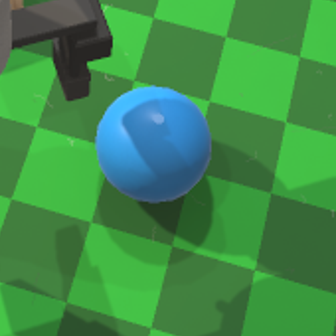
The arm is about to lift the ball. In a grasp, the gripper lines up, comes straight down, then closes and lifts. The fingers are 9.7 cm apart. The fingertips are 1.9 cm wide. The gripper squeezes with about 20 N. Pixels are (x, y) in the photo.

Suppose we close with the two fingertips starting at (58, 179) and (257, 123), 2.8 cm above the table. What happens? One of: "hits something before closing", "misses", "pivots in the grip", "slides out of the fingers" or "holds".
holds
